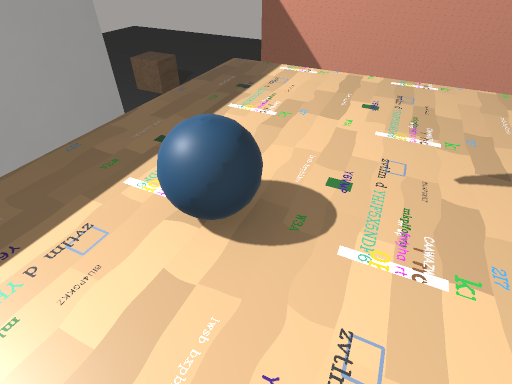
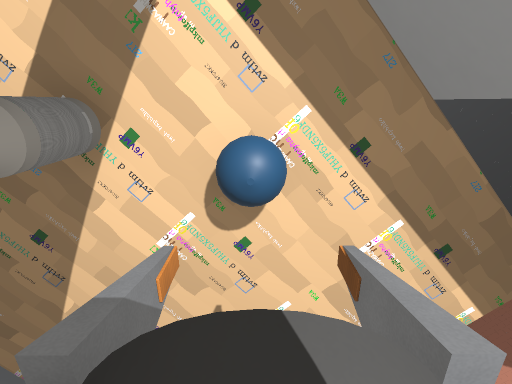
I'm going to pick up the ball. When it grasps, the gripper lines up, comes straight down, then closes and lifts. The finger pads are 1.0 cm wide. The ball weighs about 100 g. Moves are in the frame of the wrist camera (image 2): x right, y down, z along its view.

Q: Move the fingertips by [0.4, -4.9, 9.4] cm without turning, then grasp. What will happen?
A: The fingers miss it, and close on air.

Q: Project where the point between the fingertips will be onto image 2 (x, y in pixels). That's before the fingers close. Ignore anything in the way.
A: [261, 165]
